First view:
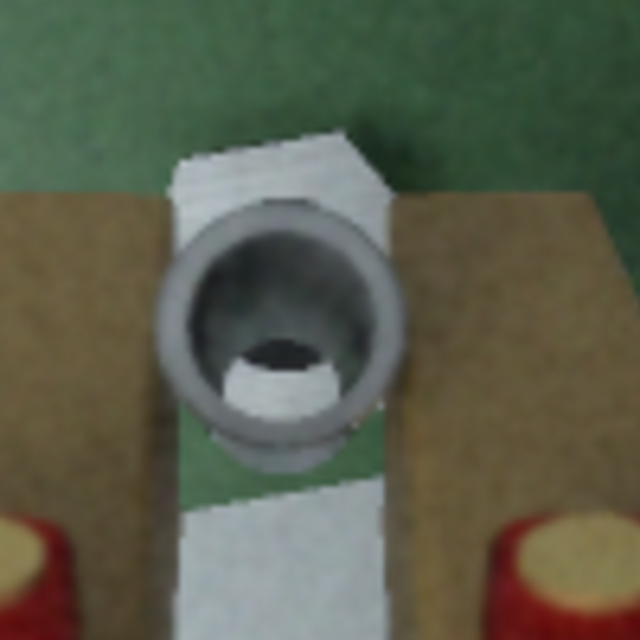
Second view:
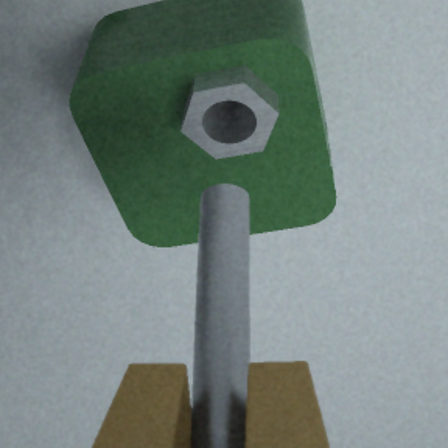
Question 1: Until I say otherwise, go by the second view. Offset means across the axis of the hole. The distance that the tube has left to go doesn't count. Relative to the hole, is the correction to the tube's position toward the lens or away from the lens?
Away from the lens
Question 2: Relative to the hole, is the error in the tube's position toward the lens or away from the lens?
Toward the lens
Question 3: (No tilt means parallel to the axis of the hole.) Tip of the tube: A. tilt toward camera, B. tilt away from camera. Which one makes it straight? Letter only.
B
